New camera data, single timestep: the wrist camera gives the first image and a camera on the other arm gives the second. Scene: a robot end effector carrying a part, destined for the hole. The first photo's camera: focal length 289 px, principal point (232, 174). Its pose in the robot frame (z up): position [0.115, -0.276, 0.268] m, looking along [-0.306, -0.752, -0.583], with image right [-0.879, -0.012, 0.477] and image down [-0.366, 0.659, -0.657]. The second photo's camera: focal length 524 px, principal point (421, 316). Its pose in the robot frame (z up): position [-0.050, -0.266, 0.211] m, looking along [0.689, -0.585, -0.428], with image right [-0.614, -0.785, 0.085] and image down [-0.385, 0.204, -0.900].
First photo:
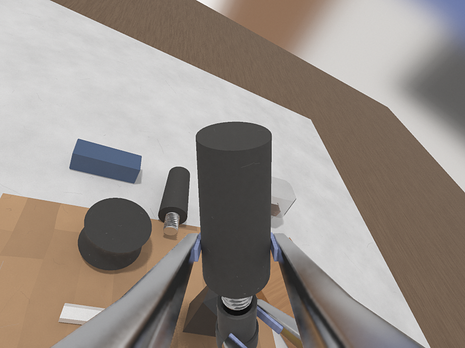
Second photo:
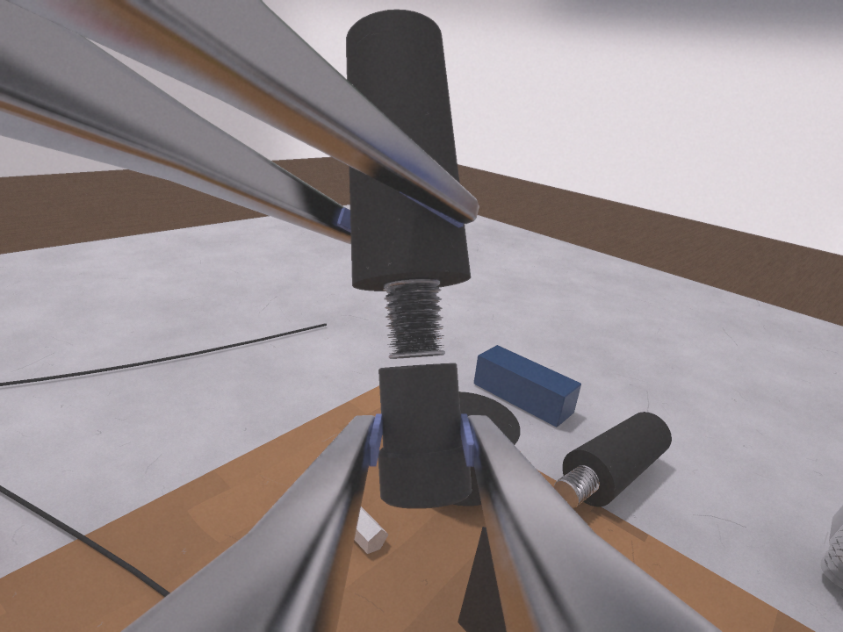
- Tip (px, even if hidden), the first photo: (237, 297)
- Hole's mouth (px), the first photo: (236, 300)
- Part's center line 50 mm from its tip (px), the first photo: (235, 221)
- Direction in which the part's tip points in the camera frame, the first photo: [0.02, 0.87, 0.50]
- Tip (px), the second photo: (417, 357)
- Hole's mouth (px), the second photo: (417, 365)
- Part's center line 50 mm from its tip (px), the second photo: (404, 177)
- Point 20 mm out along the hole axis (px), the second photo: (412, 292)
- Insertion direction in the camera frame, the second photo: [0.07, 0.99, -0.08]
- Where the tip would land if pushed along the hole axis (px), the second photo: (417, 365)
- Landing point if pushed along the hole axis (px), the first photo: (237, 300)
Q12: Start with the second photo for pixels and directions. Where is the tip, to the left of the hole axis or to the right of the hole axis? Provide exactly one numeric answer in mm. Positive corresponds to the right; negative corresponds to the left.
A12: 0.0
